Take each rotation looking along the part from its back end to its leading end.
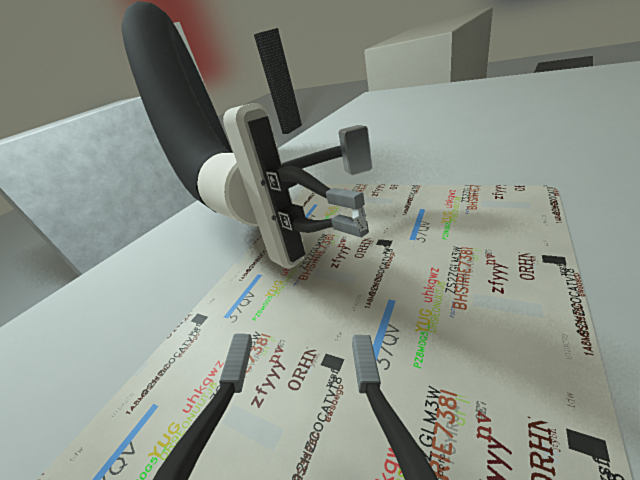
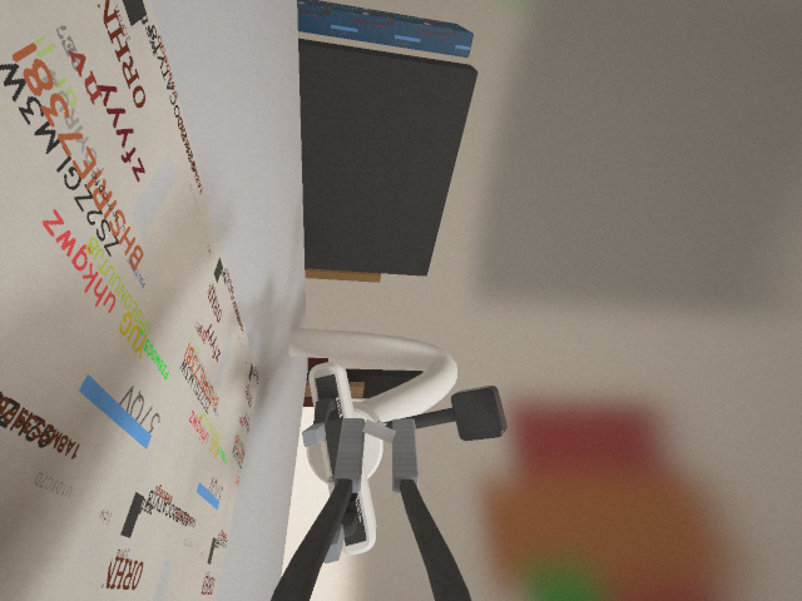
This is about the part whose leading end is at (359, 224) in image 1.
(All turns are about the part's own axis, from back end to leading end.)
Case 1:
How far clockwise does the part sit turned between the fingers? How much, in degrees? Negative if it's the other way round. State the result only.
20.8
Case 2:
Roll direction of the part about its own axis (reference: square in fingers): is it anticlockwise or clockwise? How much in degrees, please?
20.8° clockwise
